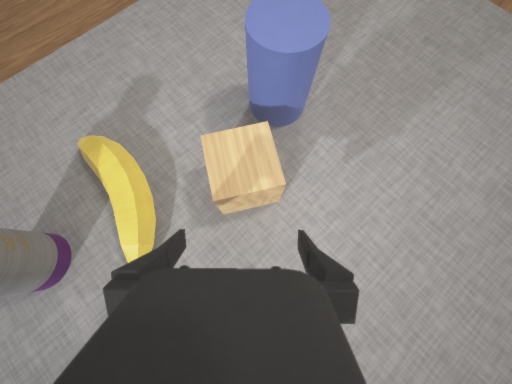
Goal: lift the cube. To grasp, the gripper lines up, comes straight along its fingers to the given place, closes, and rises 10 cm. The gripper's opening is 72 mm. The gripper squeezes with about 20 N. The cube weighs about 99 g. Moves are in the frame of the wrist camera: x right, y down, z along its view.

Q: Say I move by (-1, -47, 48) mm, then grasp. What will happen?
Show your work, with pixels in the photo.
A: Open fingertips: (201, 171) and (285, 171)
Their height above the table: 32 mm
Way in: clear.
The fingers overlap it by 30 mm from their tips.
Width at the pads: 60 mm
Once gripped, the pads press on it about 5° from head-on.
Weight: about 99 g
Center of mass: (243, 172)
The pads can hold that.
Answer: It's held firmly, and lifts cleanly.

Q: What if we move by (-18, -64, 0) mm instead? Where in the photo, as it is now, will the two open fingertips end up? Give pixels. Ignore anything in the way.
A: (157, 138) and (268, 138)

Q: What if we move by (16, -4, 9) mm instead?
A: (213, 228) and (318, 229)
